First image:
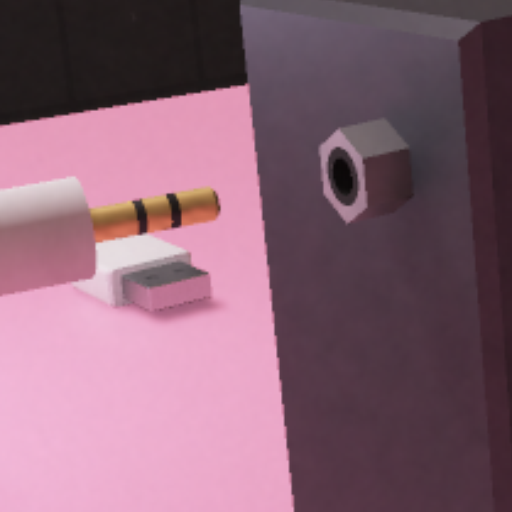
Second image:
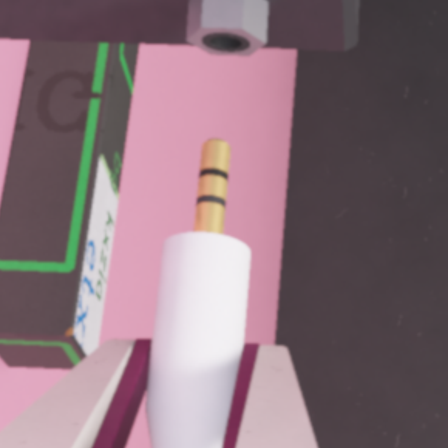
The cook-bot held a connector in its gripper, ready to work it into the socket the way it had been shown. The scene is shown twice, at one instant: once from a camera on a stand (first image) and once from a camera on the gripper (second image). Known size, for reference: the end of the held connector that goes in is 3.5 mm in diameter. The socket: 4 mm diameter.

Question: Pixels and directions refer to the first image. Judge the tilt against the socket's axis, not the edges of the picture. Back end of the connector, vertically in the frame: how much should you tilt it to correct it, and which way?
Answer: 2.6°, down

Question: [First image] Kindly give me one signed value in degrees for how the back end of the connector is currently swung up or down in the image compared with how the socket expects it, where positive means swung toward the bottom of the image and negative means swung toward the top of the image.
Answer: -2.6°

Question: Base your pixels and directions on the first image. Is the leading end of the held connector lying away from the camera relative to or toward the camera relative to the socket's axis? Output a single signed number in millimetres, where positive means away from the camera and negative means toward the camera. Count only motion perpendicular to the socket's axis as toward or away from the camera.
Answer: 2

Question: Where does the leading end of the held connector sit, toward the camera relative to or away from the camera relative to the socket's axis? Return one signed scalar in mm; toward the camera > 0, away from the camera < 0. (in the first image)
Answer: -2

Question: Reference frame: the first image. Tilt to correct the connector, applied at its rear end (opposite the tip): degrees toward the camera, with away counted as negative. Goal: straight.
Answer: 9.9°

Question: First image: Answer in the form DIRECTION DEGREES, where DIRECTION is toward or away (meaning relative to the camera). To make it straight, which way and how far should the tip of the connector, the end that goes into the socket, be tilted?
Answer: away 9.9

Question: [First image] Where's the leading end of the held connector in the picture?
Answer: [216, 202]

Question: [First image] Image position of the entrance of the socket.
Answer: [342, 176]

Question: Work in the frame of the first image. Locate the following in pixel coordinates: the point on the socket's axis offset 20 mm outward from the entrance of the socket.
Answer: [167, 218]

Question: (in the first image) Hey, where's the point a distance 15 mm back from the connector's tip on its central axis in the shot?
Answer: [72, 229]

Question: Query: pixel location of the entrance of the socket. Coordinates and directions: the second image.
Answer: [226, 42]

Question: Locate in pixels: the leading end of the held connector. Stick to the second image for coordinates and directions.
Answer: [216, 143]

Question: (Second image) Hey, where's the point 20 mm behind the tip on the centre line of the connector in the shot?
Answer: [202, 298]

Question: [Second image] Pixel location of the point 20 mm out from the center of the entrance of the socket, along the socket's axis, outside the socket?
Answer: [216, 198]

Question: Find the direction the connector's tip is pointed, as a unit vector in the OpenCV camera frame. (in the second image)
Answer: [0.05, -0.95, 0.32]

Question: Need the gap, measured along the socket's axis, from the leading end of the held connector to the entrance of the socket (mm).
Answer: 14

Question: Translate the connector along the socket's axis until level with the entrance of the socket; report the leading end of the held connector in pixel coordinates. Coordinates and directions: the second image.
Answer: [223, 36]

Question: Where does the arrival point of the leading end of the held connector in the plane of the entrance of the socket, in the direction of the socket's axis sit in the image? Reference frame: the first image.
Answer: [333, 174]

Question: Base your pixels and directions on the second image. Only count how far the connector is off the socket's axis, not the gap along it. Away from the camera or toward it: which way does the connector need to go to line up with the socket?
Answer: away

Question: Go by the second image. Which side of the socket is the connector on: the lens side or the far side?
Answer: the lens side
